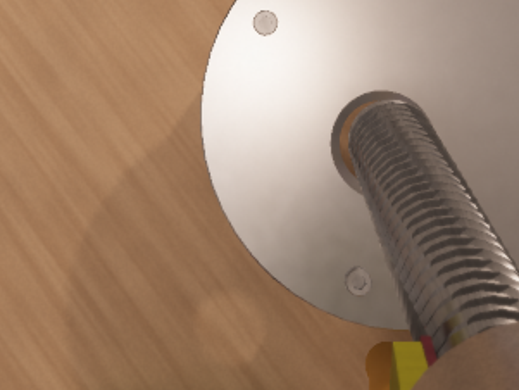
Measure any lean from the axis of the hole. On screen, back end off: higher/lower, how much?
Lower, 17.5°
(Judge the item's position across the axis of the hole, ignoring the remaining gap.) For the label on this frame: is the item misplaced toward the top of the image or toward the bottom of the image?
Top
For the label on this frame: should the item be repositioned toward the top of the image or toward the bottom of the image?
Bottom
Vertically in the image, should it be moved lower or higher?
Lower
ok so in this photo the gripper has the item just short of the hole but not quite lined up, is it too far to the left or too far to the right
too far to the left
